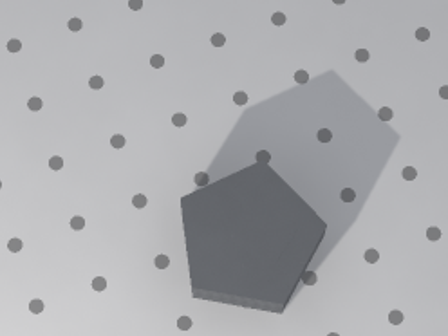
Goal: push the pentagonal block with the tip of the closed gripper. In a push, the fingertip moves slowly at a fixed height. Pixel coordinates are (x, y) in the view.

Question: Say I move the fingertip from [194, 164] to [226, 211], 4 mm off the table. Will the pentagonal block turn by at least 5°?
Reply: No
